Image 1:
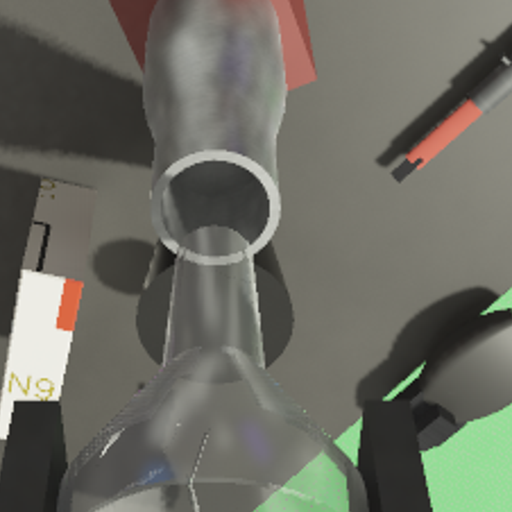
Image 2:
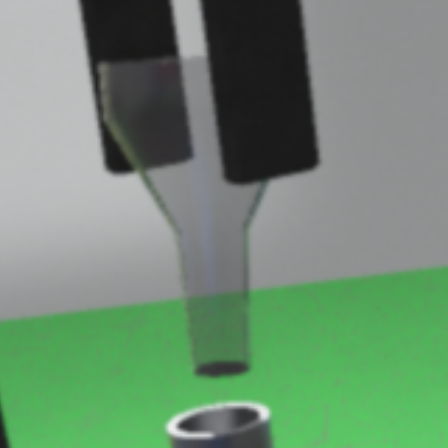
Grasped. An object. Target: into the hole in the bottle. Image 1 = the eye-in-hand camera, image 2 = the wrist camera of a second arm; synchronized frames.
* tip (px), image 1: [214, 256]
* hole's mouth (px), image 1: [215, 210]
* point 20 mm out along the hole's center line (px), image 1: [215, 284]
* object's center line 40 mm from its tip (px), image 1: [212, 458]
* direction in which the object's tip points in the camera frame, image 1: [0.01, -0.73, 0.69]
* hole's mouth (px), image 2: [218, 419]
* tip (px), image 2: [221, 370]
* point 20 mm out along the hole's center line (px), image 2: [202, 319]
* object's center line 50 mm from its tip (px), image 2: [202, 106]
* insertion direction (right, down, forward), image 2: [0.12, 0.95, 0.29]
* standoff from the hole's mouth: 0.0093 m
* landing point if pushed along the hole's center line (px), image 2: [228, 416]
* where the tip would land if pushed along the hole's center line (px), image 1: [214, 223]

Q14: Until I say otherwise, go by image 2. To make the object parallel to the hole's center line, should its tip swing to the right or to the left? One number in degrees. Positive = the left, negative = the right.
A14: -5

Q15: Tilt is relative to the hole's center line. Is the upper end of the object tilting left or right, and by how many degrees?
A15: Right, 5 degrees

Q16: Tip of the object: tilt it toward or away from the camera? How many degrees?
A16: Away, 2°

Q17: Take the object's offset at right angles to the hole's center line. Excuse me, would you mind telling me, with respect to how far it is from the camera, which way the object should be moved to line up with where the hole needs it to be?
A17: Nearer the camera

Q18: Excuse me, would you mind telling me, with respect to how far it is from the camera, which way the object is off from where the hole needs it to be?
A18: Too far from the camera

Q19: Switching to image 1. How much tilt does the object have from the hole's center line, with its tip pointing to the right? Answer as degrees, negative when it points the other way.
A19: 0
